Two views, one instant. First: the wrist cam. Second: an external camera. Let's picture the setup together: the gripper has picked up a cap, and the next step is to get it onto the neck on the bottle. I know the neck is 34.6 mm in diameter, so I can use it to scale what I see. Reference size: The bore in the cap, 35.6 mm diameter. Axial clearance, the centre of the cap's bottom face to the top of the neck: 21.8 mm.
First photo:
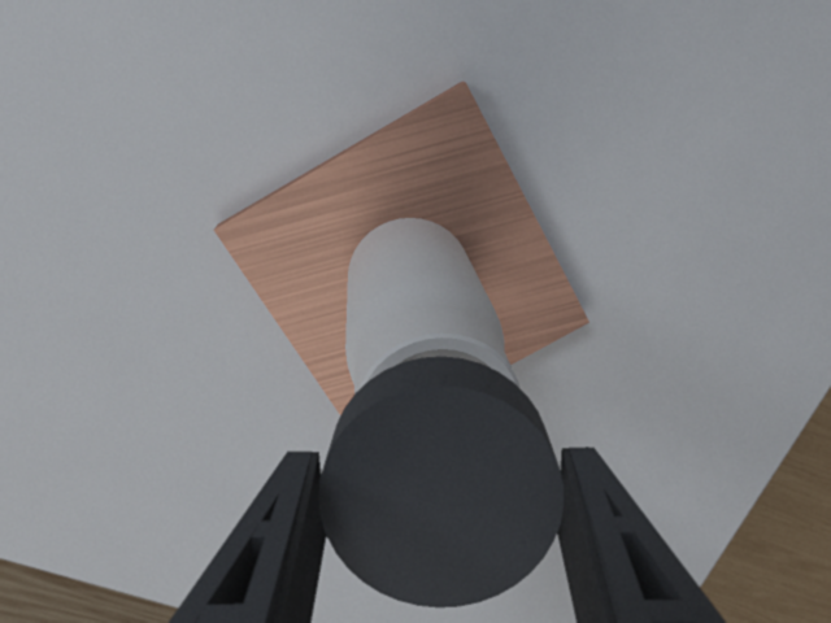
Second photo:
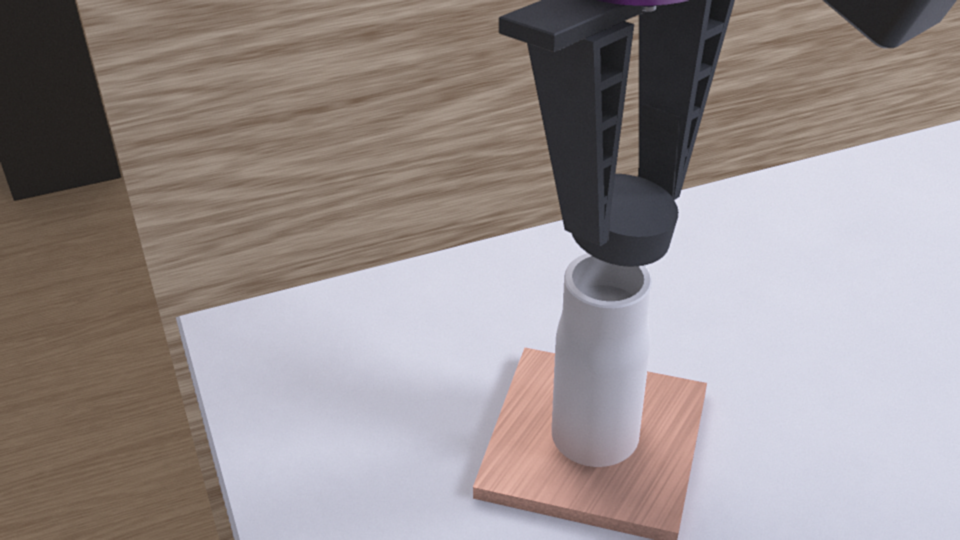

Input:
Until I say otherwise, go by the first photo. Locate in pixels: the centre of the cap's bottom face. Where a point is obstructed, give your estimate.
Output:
[440, 460]
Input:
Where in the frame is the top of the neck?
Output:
[439, 413]
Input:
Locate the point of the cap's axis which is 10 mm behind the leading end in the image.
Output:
[440, 487]
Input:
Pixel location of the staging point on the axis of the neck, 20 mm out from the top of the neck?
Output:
[451, 465]
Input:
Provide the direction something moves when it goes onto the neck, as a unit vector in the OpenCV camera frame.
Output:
[-0.08, -0.33, 0.94]
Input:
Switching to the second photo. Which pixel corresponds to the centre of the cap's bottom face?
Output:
[619, 234]
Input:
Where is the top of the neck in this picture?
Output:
[608, 277]
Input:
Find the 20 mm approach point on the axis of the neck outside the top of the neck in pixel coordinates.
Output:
[611, 237]
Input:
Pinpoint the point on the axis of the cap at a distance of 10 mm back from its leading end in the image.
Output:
[625, 213]
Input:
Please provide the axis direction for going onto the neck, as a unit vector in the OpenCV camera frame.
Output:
[0.01, 0.76, 0.65]
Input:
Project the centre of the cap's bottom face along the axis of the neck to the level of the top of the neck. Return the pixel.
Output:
[616, 277]
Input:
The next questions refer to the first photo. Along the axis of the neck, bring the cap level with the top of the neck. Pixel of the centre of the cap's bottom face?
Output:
[428, 403]
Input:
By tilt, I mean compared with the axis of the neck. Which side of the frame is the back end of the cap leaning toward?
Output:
Left
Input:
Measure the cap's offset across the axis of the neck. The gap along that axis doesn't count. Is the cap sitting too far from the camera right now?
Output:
No
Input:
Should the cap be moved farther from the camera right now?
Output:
Yes
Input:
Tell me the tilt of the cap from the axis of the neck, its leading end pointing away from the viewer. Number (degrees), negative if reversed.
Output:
6.1
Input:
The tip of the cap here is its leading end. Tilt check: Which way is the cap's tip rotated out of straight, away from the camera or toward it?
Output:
The tip is rotated 6.1° away from the camera.
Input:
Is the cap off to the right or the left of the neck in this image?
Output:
The left
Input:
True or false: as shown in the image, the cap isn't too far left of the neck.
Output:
False
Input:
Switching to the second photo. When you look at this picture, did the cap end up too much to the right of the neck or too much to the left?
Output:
right
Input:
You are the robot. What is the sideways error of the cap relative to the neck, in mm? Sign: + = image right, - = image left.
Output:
+3.1 mm
